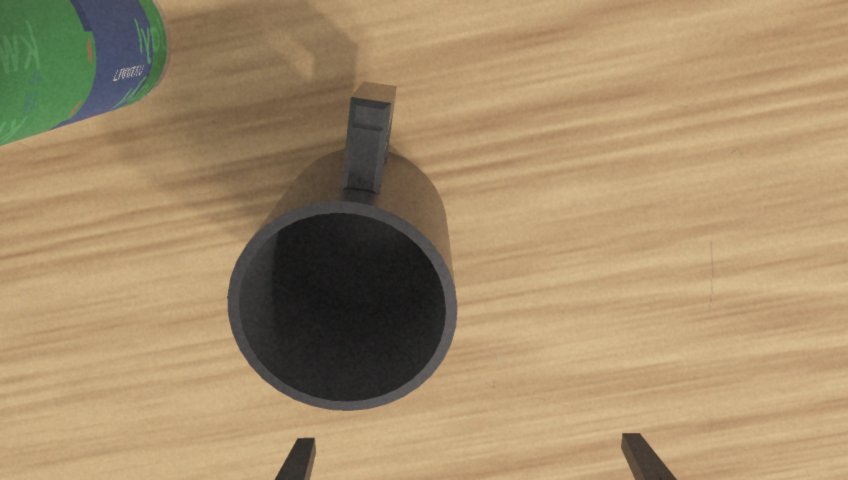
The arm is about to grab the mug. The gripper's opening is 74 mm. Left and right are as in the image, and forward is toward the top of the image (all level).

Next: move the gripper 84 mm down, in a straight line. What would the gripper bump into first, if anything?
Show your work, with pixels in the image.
Path of the gripper's tip: [468, 442] to [452, 300]
Height above the table: 128 mm to 44 mm
Nothing is in the way.
Answer: Nothing
